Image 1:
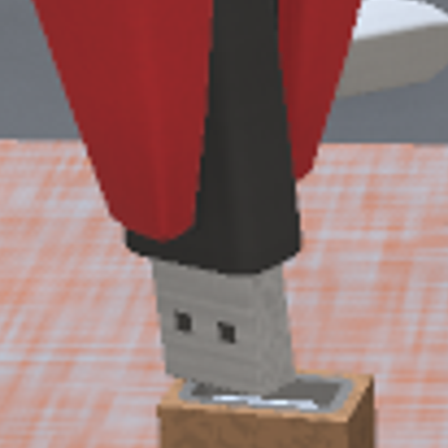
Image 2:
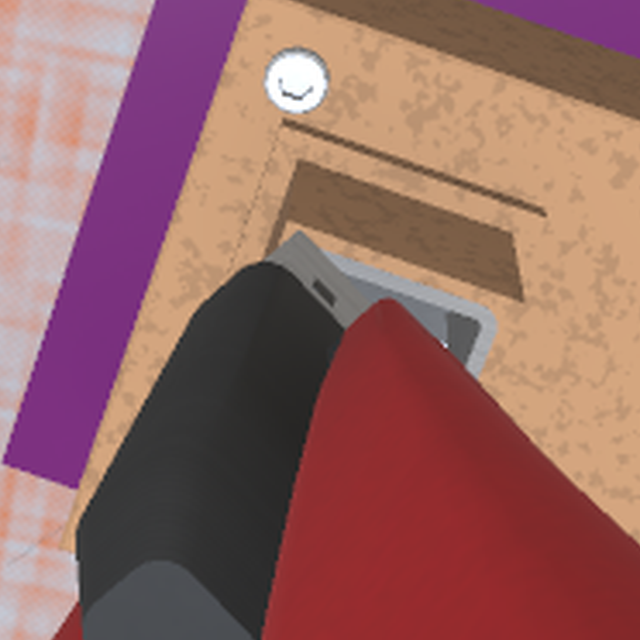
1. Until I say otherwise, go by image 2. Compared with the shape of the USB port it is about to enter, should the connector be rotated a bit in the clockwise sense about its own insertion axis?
No
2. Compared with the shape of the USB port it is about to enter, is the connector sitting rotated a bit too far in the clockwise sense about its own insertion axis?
Yes
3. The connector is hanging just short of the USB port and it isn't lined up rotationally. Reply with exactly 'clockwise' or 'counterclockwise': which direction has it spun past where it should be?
clockwise
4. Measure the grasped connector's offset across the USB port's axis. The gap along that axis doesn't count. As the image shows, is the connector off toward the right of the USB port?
No
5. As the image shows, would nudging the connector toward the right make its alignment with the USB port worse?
No
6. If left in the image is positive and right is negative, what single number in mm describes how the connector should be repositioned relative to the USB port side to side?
-3.1 mm
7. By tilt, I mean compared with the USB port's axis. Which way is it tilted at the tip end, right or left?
right
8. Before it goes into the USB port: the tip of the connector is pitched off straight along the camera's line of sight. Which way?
Away from the lens
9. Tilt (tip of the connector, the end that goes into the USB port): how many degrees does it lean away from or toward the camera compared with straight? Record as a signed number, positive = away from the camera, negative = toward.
3°
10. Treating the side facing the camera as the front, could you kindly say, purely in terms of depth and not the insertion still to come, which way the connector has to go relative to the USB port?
Toward the back
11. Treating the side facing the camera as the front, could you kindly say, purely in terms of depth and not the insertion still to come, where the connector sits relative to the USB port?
In front of it
